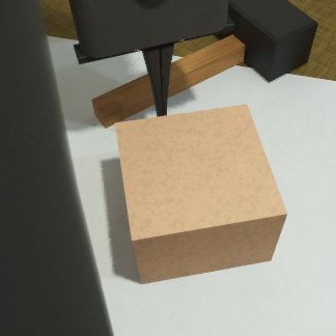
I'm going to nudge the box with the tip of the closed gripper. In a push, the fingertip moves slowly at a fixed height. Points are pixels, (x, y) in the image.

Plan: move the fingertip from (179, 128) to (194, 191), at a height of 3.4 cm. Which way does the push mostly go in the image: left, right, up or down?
down

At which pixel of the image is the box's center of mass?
(194, 193)

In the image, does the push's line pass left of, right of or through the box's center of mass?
Through it

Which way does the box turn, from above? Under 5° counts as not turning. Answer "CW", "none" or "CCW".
none
